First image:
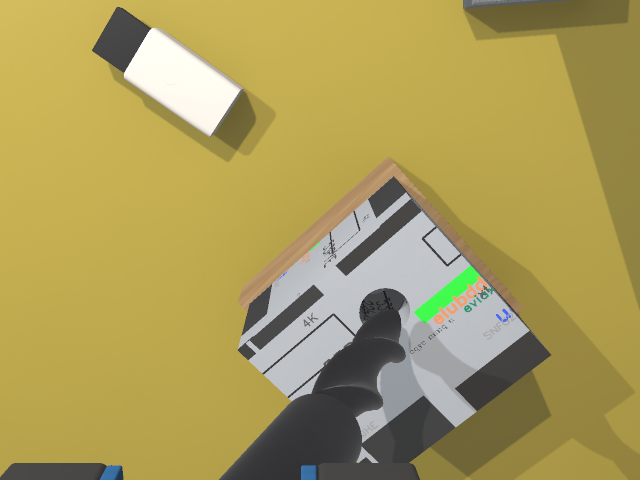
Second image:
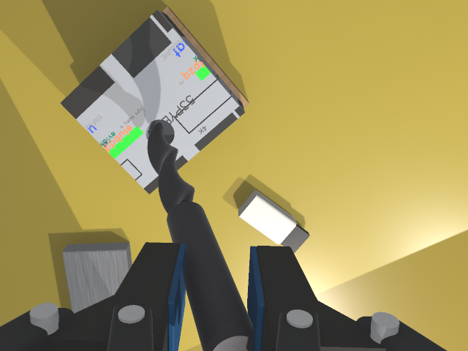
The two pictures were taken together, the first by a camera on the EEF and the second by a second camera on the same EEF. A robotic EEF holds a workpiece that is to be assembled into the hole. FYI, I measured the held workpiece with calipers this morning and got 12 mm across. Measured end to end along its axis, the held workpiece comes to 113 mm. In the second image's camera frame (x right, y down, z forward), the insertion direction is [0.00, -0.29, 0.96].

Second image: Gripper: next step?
Swing the workpiece's tail end 16° left and 13° toward the top of the picture, pivoting on its leading end. Shift the workpiece 1.4 mm toward the bottom of the picture. Then slide it straight in.
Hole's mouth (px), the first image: [384, 311]
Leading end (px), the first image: [389, 332]
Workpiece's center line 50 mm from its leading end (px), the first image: [341, 402]
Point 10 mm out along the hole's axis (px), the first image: [389, 328]
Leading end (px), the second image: [156, 134]
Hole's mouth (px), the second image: [160, 133]
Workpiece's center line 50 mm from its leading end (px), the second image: [178, 195]
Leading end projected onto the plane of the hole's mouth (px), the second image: [160, 130]
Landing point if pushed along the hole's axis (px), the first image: [384, 316]
